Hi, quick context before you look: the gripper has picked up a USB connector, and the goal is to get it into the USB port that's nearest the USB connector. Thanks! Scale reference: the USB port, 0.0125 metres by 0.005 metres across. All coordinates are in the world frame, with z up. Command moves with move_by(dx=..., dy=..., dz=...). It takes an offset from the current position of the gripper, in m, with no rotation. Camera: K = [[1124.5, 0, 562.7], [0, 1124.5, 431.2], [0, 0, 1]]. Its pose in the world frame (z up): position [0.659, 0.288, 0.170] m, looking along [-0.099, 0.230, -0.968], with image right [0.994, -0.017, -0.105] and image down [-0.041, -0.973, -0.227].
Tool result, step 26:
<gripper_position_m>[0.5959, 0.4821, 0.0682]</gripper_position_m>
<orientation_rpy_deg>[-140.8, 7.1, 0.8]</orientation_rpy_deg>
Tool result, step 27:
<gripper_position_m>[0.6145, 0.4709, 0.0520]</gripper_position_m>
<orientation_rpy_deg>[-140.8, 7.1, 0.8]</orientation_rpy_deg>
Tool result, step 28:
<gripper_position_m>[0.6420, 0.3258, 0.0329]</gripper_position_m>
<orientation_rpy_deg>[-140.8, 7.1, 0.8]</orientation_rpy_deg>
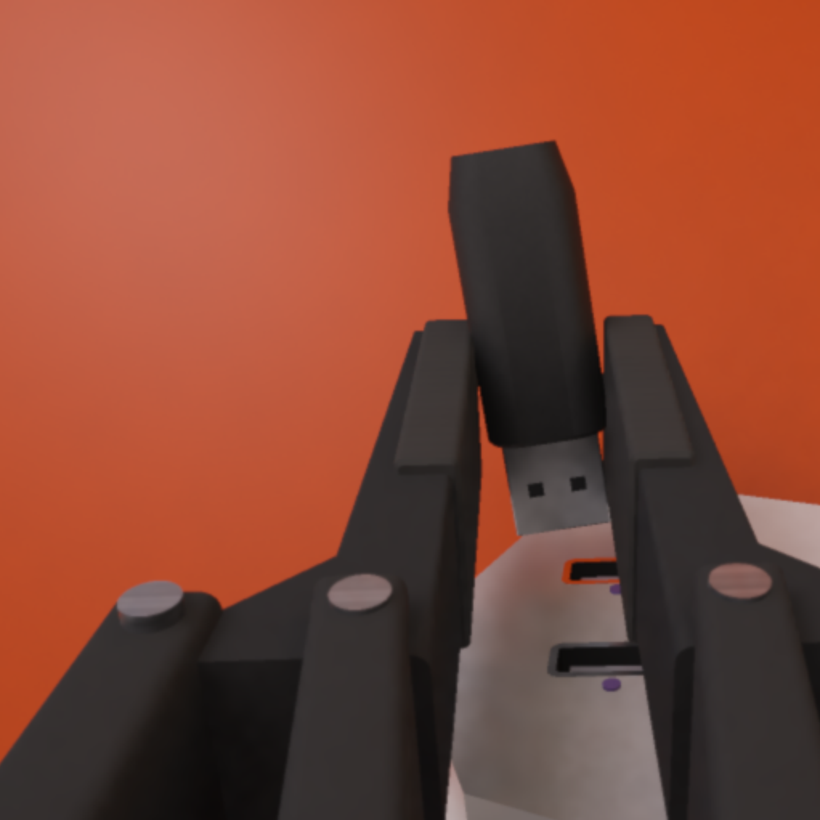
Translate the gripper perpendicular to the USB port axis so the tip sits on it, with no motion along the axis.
move_by(dx=0.0067, dy=-0.0007, dz=0.0011)
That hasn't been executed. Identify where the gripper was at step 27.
[0.6145, 0.4709, 0.0520]
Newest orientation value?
[-140.8, 7.1, 0.8]
